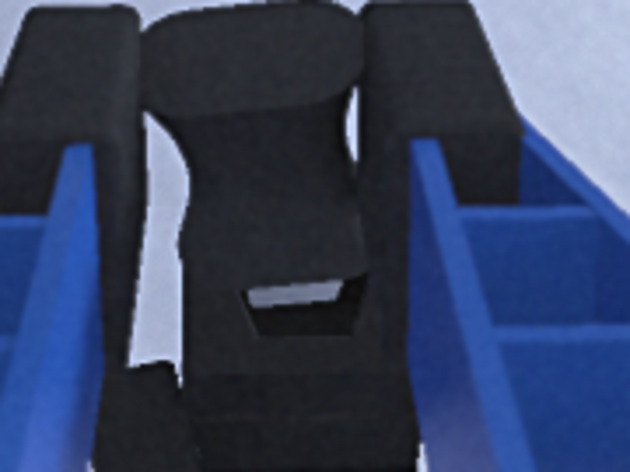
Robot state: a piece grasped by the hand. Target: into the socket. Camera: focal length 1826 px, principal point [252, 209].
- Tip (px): [293, 274]
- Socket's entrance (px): [302, 299]
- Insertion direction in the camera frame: [0.01, 0.61, 0.79]
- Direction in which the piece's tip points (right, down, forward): [0.14, 0.59, 0.79]
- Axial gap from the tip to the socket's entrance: 1.15 cm
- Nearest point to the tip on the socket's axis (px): [303, 236]
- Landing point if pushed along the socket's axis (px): [292, 337]
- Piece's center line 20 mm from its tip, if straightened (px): [295, 151]
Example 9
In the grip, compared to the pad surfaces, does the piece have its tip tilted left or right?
Right
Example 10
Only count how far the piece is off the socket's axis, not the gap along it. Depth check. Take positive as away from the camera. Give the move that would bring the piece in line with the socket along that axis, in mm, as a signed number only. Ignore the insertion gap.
+5.0
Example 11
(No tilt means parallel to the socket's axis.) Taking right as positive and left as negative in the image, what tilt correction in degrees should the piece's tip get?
-8°
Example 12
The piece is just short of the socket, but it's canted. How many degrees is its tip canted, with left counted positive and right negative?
-8°
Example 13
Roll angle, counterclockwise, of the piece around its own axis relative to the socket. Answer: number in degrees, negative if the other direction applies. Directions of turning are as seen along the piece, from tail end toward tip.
0
